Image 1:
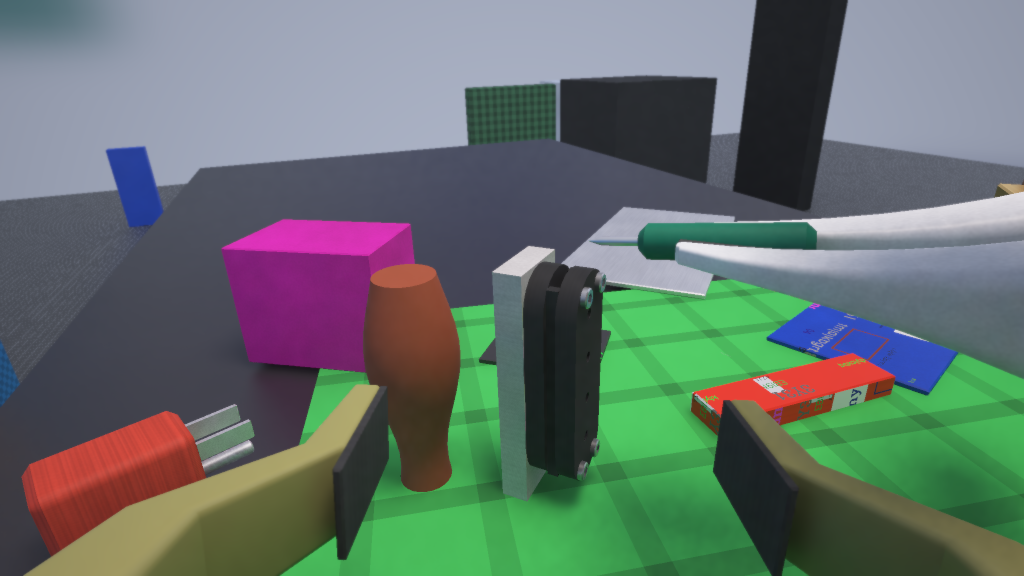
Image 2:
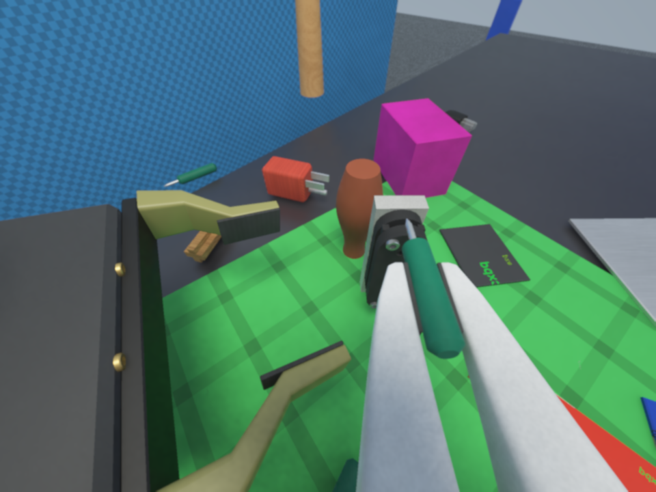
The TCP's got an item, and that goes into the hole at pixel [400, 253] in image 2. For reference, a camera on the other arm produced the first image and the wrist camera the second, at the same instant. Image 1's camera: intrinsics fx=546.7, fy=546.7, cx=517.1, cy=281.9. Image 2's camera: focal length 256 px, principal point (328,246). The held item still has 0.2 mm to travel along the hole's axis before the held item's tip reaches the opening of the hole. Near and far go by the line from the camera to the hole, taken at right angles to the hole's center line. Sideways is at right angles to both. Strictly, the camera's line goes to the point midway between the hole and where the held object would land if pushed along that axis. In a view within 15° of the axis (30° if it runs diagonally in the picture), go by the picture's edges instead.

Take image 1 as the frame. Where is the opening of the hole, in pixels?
(589,313)
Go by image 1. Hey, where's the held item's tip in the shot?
(588,240)
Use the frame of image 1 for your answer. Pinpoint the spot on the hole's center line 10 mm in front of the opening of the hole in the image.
(624,319)
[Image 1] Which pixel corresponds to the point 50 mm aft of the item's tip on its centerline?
(805,242)
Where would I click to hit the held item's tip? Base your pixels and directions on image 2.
(406,219)
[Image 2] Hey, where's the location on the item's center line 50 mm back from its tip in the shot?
(445,346)
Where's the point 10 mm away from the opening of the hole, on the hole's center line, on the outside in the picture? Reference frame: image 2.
(404,272)
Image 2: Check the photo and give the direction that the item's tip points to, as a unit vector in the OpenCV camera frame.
[0.03, -0.70, 0.71]
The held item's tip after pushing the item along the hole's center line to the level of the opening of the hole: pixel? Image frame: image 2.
(406,218)
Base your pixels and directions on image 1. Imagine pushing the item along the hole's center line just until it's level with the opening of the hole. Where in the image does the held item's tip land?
(588,240)
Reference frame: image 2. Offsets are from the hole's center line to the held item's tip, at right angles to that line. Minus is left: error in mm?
6 mm
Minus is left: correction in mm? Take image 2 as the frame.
-6 mm
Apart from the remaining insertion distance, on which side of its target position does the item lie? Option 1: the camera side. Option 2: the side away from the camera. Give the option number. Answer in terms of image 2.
1
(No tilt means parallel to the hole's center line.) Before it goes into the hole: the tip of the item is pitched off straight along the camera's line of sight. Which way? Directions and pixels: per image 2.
Away from the lens
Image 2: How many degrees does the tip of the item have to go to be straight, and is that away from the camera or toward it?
7°, toward the camera
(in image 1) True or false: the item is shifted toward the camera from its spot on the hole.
True
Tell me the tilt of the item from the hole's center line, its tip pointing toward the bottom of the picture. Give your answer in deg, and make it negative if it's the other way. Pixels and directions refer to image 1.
6
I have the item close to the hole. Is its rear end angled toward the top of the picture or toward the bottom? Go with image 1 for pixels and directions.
Top
